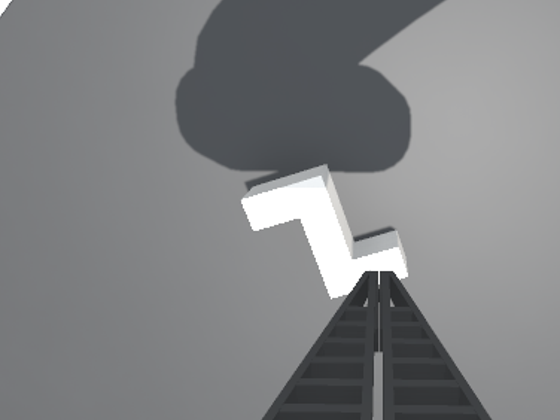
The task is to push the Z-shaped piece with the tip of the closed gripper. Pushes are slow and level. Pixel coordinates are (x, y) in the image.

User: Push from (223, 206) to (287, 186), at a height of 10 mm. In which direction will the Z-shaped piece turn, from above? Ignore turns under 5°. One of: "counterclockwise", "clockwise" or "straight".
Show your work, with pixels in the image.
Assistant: In the image, it goes mostly right.
The center of mass is at (328, 230).
The push's line passes above the center of mass.
Pushing right, above the center of mass, turns it clockwise.
Answer: clockwise
